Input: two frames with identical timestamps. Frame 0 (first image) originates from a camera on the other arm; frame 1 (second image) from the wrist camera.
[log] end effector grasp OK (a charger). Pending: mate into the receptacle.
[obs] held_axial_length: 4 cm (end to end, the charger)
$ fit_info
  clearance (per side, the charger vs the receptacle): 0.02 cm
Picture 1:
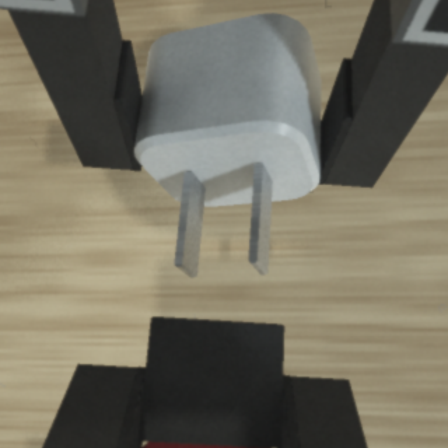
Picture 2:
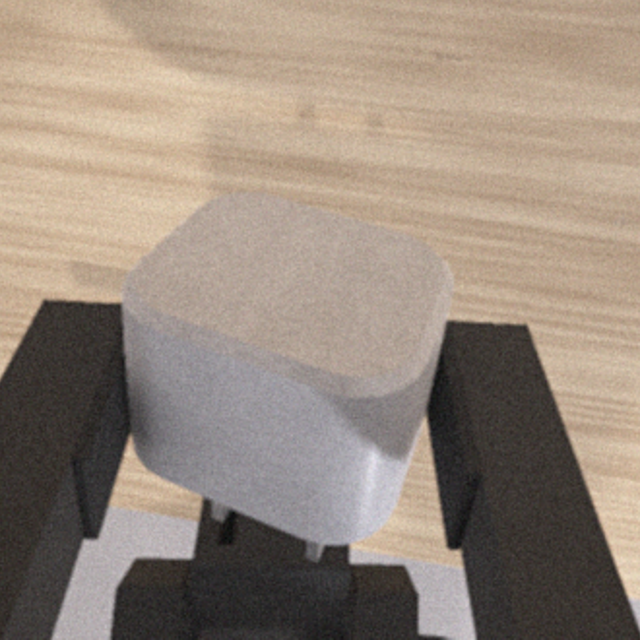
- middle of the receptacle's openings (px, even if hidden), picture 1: (217, 328)
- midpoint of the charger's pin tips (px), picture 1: (221, 270)
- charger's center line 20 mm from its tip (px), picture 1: (229, 163)
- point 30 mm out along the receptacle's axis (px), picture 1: (227, 170)
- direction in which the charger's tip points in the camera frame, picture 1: [-0.07, 0.95, -0.29]
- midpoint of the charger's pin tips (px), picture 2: (274, 519)
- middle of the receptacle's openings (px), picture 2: (274, 520)
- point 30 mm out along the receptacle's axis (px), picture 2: (284, 364)
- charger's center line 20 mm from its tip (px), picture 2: (284, 409)
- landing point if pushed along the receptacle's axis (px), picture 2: (271, 558)
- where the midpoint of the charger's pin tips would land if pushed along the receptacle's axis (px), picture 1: (217, 321)
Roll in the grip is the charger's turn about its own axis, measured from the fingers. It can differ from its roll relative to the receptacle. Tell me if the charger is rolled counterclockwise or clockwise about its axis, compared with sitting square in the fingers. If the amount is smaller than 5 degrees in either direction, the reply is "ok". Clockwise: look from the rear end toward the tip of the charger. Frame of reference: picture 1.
clockwise
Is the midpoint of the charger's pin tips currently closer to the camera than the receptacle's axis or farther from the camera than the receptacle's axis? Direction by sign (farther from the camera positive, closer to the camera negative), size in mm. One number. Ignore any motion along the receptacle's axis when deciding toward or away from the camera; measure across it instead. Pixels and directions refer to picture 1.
-5.3
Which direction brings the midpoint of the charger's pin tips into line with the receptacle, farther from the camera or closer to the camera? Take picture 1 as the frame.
farther
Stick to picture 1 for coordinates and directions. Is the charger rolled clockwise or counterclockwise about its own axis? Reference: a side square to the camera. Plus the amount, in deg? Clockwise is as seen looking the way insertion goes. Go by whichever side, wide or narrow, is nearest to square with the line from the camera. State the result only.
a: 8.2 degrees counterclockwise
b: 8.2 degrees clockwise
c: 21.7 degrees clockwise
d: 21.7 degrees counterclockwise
c
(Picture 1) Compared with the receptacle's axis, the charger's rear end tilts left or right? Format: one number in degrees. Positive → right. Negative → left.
0.9
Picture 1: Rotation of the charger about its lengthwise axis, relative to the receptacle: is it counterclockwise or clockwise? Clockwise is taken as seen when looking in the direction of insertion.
clockwise
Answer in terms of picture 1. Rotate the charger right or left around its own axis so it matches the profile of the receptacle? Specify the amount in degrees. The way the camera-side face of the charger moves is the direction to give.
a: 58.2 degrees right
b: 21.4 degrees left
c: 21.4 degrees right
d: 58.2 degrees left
c
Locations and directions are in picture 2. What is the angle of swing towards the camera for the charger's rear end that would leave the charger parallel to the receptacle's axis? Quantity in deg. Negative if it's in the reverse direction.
0.1
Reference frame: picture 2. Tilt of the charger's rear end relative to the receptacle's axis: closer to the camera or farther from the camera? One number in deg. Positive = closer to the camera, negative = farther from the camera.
-0.1
